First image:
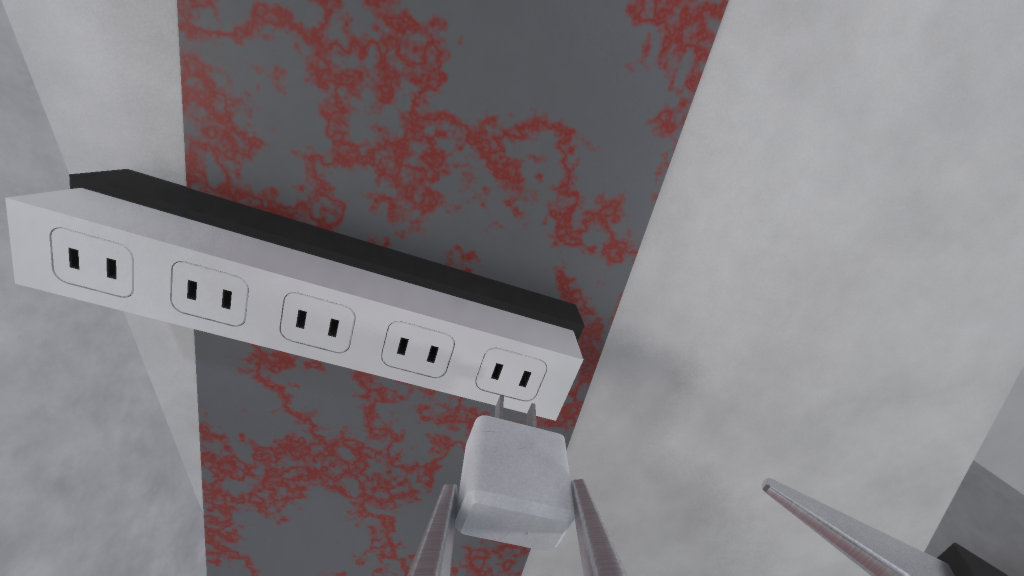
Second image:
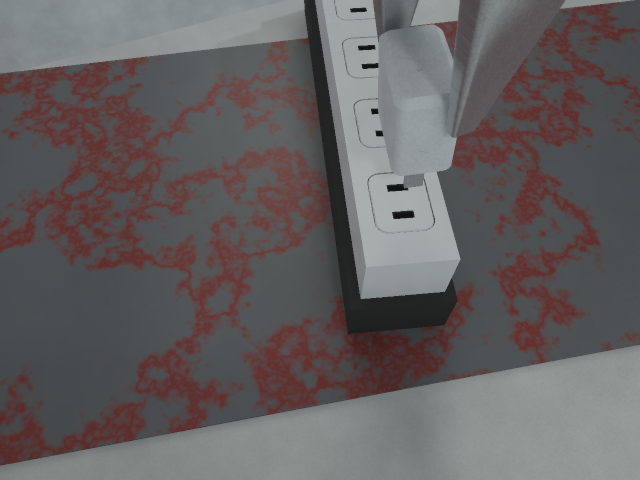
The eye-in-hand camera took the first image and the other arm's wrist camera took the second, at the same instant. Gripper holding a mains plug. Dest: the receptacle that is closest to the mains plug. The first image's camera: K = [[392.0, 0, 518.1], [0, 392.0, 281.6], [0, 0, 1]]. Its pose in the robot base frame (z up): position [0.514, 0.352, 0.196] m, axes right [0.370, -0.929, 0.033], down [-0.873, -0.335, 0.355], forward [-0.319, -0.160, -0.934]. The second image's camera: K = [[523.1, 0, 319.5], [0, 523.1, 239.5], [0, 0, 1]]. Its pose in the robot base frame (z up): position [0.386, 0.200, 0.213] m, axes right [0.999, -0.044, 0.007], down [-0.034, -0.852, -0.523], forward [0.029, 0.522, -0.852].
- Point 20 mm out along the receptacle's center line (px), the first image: (511, 405)
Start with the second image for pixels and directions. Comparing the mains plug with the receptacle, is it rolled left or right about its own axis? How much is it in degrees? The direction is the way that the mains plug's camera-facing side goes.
0 degrees
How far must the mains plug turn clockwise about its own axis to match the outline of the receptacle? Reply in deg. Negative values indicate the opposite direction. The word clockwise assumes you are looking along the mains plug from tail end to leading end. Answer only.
0
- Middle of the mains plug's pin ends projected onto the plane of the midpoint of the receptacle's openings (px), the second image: (401, 203)
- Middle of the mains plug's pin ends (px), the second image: (409, 171)
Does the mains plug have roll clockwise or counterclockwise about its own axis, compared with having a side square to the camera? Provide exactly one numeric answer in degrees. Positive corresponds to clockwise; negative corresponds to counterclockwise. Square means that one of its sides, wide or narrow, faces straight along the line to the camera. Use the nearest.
-15
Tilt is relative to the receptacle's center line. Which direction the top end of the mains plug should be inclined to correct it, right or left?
It should be inclined to the right.
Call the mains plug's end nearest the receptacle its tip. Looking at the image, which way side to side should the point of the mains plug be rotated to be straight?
Left
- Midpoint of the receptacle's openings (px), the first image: (511, 375)
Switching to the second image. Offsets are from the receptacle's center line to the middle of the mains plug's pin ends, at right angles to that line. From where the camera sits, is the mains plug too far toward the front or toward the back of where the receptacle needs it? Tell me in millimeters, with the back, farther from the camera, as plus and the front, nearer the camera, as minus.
-1 mm
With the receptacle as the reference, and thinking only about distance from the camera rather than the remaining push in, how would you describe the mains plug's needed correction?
Further from the camera
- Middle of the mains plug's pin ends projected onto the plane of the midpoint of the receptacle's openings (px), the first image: (514, 375)
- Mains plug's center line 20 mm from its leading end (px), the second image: (413, 131)
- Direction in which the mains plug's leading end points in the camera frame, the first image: [0.00, -0.43, 0.90]
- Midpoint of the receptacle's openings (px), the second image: (400, 200)
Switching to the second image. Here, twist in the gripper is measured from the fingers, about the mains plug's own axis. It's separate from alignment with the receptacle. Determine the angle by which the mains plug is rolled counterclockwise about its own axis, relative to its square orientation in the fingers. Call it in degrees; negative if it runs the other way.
-19
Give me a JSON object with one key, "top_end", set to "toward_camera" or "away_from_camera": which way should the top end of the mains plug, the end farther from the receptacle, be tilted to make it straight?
{"top_end": "away_from_camera"}
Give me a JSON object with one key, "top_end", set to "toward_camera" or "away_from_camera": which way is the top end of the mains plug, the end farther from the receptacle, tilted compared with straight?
{"top_end": "toward_camera"}
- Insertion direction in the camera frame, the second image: [-0.01, 0.52, 0.85]
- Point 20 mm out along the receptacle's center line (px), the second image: (408, 167)
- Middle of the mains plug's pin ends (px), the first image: (515, 404)
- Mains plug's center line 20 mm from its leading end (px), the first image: (514, 446)
